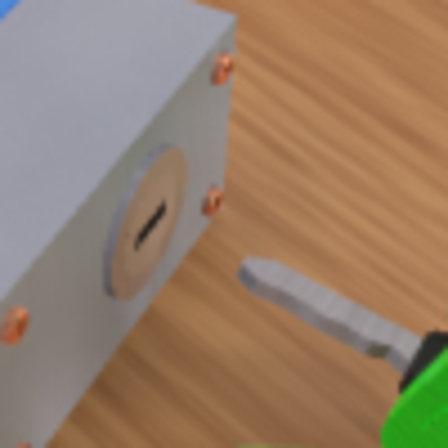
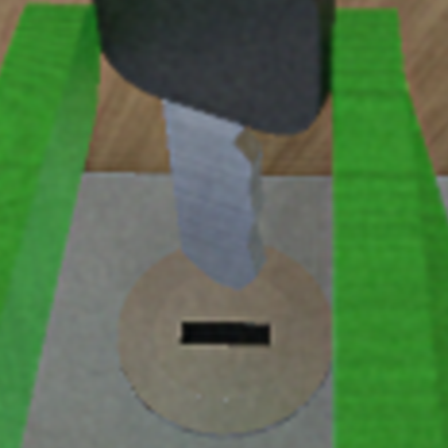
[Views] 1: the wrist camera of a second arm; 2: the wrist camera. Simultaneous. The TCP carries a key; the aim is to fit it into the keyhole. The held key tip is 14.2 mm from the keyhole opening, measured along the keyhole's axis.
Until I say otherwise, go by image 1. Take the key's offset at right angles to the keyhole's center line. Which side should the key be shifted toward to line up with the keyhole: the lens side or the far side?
the far side
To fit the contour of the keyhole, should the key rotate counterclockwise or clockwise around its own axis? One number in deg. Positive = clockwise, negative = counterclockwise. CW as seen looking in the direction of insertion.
-23
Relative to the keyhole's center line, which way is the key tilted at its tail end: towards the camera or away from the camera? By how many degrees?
Away, 8 deg
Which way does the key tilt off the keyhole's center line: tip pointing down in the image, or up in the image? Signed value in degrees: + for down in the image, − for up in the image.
-7
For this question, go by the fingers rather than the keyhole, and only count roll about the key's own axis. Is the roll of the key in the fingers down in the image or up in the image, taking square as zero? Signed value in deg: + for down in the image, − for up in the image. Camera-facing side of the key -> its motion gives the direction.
-23
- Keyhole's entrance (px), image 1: [150, 224]
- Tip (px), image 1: [241, 267]
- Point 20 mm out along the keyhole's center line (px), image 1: [286, 276]
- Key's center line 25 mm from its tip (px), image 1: [414, 359]
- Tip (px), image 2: [231, 277]
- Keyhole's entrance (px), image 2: [225, 333]
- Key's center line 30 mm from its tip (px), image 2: [212, 56]
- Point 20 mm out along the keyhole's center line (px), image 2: [213, 250]
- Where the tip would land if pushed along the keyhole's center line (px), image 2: [239, 334]
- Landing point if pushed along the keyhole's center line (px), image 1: [146, 230]
